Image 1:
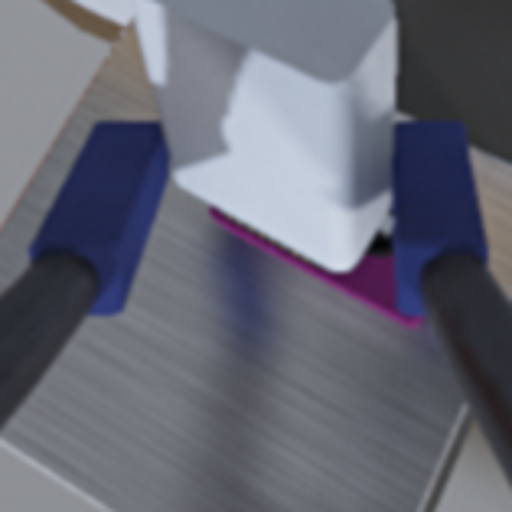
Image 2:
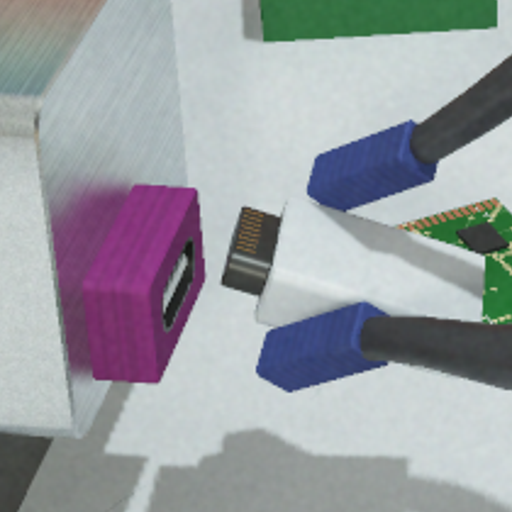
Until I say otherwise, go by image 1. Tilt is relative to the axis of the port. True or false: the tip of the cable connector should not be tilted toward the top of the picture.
False
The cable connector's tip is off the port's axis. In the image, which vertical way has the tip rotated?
Down
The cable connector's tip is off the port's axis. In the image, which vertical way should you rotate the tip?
Up
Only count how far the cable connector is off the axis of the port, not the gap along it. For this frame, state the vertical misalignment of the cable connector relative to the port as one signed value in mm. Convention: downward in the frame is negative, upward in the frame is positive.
-4 mm
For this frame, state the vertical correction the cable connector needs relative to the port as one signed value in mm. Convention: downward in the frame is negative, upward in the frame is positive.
+4 mm
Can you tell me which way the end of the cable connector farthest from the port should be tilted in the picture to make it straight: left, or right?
Left
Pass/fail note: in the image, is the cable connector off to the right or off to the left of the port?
Off to the left
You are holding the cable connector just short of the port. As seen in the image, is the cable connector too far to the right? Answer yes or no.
No
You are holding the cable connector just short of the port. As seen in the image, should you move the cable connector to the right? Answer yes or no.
Yes
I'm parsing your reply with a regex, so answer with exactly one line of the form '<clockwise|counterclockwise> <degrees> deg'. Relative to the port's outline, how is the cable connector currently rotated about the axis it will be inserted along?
clockwise 2 deg
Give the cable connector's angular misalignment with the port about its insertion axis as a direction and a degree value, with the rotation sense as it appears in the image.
clockwise 2 deg
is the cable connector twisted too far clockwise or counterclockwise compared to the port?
clockwise
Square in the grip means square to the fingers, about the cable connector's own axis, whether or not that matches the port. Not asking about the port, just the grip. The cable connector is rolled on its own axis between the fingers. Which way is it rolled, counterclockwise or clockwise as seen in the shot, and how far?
Clockwise, 30°
